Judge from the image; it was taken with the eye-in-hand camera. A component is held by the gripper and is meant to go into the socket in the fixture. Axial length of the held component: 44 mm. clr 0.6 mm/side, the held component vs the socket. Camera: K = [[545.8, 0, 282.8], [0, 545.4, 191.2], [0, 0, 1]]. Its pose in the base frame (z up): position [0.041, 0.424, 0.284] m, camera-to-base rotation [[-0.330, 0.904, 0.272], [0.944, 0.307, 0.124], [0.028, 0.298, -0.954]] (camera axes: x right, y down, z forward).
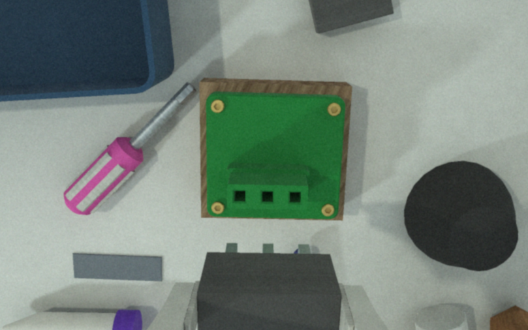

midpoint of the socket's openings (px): x=267, y=197

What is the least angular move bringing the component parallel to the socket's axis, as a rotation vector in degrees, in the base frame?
[0, 0, 0]
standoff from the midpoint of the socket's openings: 55 mm
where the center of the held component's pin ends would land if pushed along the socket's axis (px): x=267, y=198

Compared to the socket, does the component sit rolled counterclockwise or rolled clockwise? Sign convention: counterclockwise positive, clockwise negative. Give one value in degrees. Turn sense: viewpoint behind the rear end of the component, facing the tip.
0
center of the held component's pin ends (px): x=267, y=248

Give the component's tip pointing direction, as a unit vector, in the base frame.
[0.00, -0.01, -1.00]
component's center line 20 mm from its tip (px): x=268, y=274
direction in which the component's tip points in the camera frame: [-0.03, -0.30, 0.95]
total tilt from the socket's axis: 0°
